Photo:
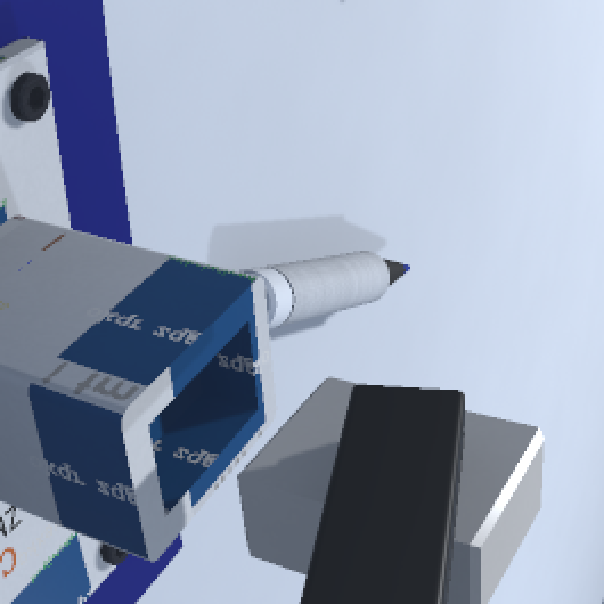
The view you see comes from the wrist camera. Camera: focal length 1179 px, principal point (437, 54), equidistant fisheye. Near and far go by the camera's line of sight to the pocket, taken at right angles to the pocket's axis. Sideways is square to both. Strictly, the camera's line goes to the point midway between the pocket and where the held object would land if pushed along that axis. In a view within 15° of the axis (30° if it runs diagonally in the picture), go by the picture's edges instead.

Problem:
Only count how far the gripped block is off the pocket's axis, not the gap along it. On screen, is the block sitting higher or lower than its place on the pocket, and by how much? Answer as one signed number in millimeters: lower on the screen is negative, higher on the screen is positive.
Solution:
-2 mm

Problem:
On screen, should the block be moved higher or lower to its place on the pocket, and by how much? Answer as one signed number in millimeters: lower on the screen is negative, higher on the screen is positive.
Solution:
+2 mm

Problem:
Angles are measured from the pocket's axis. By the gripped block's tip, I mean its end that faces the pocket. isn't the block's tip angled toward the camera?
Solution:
no

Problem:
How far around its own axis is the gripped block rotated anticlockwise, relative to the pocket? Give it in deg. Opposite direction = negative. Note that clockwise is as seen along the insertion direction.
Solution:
-1

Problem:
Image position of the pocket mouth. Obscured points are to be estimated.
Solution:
(207, 416)

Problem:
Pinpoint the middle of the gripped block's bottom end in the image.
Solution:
(284, 462)

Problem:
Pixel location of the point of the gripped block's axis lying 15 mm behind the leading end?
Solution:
(415, 500)

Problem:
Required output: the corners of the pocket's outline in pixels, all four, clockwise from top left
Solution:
(248, 320), (258, 409), (165, 516), (148, 424)

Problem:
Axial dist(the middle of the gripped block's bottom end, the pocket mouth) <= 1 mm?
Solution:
no

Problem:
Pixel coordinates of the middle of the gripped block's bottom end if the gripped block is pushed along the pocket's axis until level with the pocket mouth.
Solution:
(197, 436)

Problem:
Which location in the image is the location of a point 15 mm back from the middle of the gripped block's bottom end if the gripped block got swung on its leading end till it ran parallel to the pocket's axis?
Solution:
(417, 499)

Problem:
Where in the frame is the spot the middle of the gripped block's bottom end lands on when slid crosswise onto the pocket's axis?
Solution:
(294, 442)
